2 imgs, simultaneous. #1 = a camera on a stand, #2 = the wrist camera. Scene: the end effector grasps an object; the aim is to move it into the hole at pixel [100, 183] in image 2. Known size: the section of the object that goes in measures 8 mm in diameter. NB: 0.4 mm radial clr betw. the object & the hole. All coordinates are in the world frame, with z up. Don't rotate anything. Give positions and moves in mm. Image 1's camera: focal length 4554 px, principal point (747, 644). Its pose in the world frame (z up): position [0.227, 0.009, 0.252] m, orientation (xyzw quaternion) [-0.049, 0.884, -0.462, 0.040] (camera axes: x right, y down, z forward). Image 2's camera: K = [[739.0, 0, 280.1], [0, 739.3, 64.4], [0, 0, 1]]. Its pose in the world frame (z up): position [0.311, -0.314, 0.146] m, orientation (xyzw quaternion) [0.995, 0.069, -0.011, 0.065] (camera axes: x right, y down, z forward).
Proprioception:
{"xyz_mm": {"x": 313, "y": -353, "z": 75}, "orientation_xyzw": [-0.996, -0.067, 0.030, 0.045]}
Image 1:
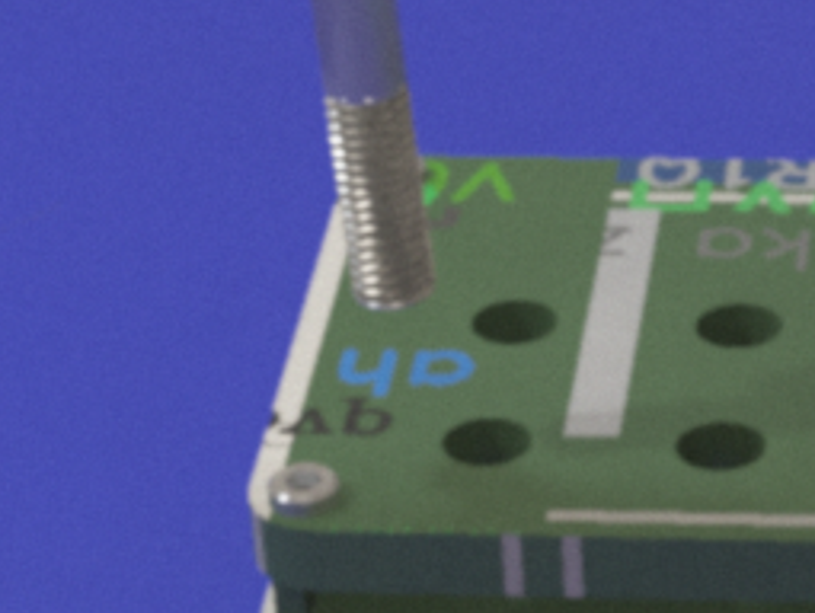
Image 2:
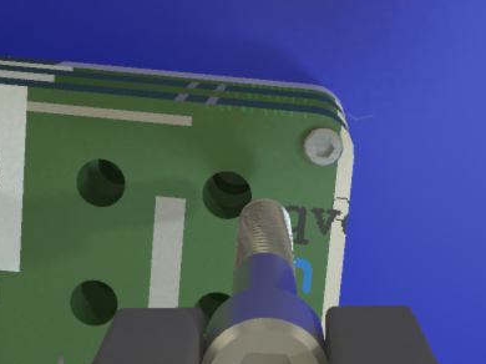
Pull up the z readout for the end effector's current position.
75

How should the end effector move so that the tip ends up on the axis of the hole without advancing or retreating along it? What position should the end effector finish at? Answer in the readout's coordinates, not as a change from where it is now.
{"x": 283, "y": -357, "z": 75}

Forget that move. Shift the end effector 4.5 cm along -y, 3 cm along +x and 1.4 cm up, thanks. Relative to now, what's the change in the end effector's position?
{"x": 30, "y": -45, "z": 14}
